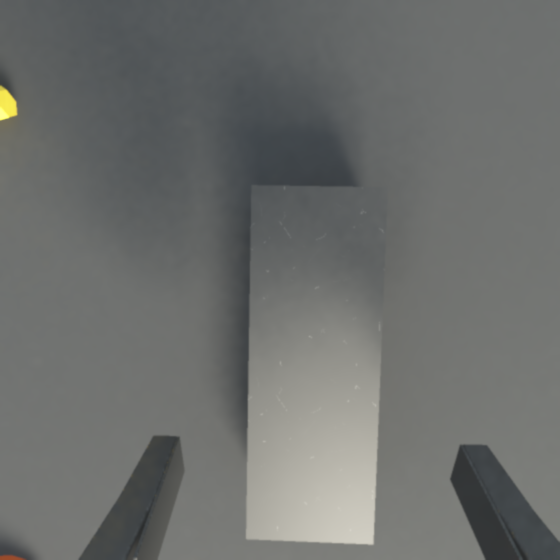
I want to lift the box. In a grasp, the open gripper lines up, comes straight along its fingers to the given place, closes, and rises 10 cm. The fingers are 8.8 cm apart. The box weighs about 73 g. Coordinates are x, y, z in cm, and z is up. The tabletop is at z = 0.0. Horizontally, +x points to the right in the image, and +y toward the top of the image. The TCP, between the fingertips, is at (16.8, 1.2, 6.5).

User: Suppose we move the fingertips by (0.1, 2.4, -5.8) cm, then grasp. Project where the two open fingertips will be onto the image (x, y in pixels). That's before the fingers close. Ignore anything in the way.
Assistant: (220, 339) and (403, 343)

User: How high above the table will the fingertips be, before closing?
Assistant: 0.7 cm

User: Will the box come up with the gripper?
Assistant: Yes

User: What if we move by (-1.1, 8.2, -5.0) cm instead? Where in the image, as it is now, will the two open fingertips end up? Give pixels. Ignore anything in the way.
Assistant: (187, 217) and (383, 220)

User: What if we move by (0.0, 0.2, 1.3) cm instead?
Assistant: (169, 471) and (475, 480)

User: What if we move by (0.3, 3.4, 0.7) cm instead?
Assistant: (183, 356) and (478, 363)

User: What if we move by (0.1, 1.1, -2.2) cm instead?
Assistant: (200, 396) and (431, 402)
